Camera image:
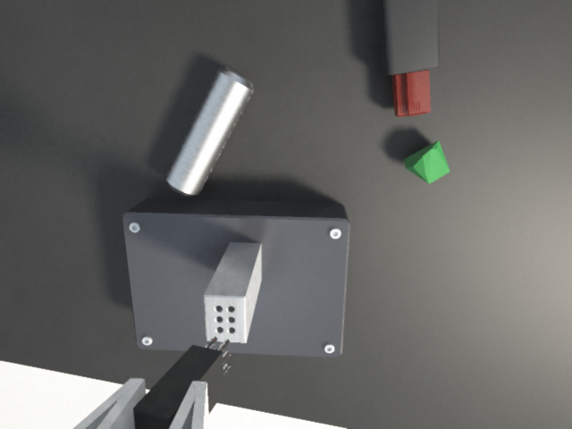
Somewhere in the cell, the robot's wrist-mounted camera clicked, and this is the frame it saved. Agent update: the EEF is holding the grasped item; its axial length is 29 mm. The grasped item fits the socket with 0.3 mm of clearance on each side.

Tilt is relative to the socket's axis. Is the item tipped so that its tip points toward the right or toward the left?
Its tip points toward the right.

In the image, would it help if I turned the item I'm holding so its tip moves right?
No

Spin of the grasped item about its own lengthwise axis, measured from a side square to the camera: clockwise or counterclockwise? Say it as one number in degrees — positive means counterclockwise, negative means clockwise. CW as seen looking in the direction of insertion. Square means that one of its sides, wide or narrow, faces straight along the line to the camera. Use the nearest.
34

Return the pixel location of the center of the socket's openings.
x=225, y=320

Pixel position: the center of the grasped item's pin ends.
x=221, y=352

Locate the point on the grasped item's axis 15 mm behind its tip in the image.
x=190, y=390

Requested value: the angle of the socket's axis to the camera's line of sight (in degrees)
35

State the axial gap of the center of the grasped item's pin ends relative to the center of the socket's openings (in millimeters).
13.6

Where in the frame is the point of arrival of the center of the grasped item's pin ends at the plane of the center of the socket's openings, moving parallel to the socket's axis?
x=231, y=322

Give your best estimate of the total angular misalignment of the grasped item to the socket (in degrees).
15
